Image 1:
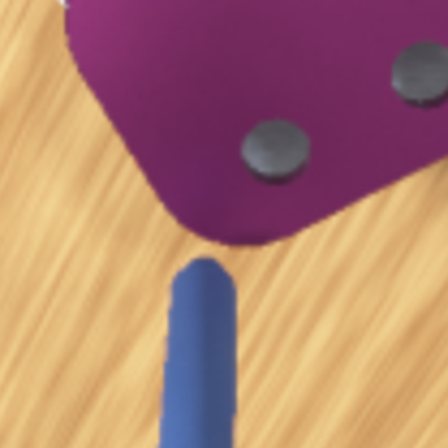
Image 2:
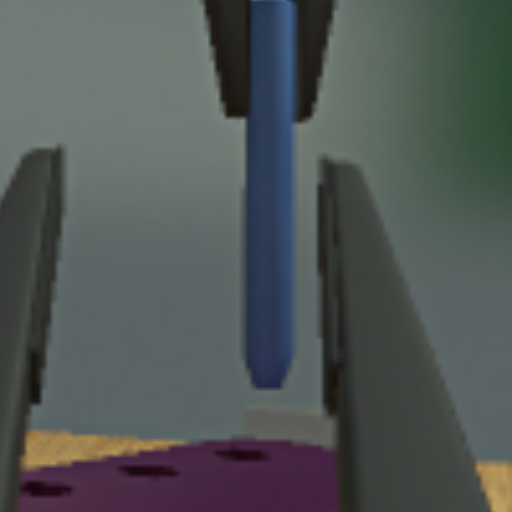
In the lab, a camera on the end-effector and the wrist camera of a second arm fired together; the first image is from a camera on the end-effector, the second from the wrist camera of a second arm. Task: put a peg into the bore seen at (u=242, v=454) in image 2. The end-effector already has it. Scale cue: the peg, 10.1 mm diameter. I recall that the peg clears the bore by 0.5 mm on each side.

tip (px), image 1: (204, 270)
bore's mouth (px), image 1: (276, 152)
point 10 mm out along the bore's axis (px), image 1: (279, 170)
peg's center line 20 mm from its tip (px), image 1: (201, 338)
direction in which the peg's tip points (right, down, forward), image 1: [0.02, -0.65, 0.76]
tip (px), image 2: (268, 388)
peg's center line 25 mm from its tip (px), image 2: (269, 264)
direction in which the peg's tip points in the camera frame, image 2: [-0.01, 1.00, -0.09]
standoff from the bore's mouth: 10 mm
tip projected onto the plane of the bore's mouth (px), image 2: (265, 437)
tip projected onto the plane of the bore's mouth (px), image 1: (204, 249)
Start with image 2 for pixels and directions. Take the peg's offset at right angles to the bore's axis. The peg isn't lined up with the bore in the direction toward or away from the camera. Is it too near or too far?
Too far
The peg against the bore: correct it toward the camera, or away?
toward the camera
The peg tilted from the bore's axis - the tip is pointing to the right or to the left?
right
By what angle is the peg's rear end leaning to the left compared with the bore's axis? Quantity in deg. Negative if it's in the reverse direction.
3
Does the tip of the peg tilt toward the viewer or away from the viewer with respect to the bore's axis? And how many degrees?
toward, 9°
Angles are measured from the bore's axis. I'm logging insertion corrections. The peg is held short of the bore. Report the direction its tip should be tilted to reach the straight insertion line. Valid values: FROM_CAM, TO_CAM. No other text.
FROM_CAM
